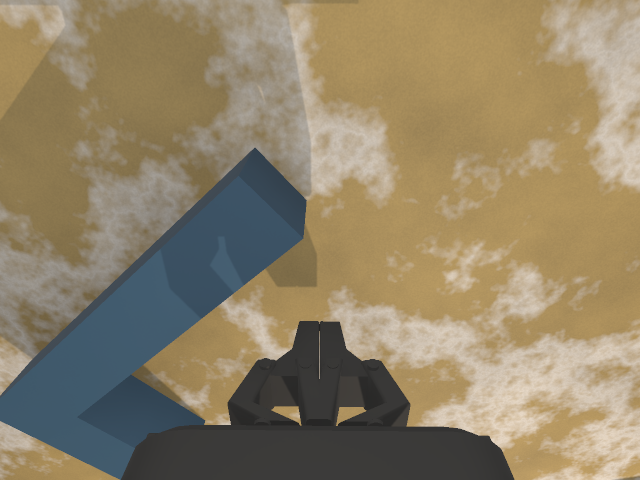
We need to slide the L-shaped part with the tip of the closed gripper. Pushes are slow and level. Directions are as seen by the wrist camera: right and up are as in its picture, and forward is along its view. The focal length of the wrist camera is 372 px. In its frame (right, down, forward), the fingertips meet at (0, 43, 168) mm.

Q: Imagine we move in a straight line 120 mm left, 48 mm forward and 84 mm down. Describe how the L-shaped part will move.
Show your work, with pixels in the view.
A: The push goes from (319, 335) to (112, 460).
In the view, it goes mostly left.
The center of mass is at (135, 350).
The push's line passes below the center of mass.
Pushing left, below the center of mass, turns it clockwise.
Answer: It slides, and turns clockwise by about 25° (seen from above).

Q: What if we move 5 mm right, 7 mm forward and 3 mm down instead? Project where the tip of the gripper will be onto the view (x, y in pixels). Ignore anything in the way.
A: (329, 338)

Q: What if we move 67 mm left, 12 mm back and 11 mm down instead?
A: (158, 370)

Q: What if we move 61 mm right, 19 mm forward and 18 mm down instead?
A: (440, 361)
